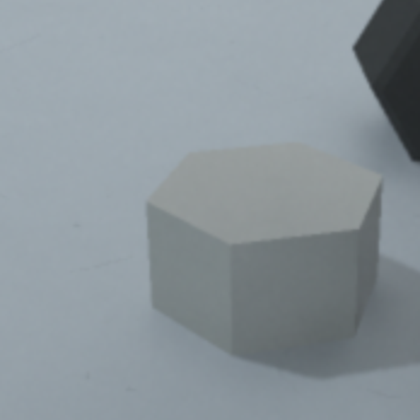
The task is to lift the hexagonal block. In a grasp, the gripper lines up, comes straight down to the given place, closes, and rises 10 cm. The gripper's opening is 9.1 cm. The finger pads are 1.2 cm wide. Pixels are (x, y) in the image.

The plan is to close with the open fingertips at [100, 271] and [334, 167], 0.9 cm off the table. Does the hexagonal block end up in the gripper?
No
